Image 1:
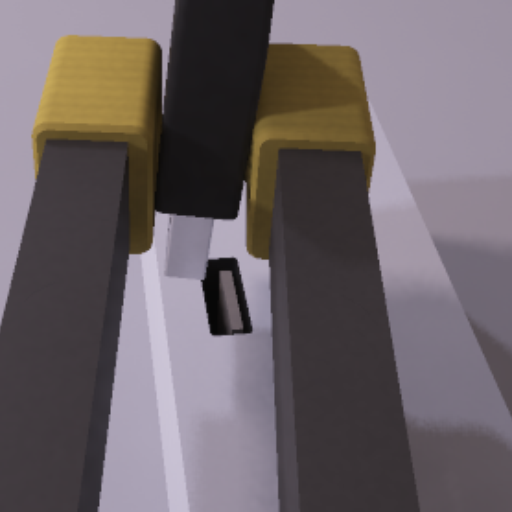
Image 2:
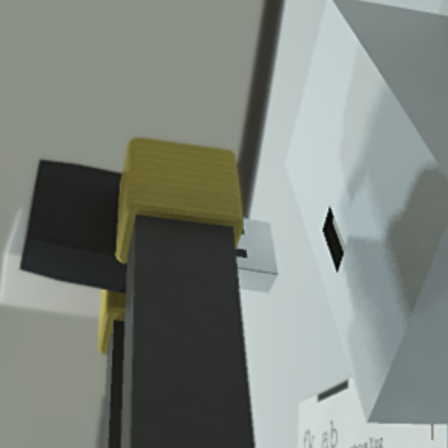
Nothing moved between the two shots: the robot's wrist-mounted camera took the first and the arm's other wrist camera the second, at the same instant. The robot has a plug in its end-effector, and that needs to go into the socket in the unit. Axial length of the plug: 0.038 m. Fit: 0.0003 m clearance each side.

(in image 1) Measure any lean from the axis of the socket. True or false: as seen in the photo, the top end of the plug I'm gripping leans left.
False

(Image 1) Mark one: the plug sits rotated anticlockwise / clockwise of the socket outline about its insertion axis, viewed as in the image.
clockwise

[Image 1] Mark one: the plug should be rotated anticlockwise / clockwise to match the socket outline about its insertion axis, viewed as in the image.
anticlockwise

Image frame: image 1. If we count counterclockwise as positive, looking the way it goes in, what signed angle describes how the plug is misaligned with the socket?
-9°

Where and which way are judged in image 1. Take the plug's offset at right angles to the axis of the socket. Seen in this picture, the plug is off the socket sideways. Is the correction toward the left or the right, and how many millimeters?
Toward the right, 4.8 mm

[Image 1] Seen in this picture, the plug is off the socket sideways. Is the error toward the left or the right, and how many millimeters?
Toward the left, 4.8 mm

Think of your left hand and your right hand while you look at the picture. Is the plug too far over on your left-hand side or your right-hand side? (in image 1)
It's too far over on the left-hand side.

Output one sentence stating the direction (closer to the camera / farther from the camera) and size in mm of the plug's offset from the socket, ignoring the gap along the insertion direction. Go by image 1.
The plug is 0.7 mm closer to the camera.

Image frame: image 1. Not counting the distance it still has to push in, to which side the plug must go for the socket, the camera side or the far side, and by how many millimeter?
To the far side, 0.7 mm.
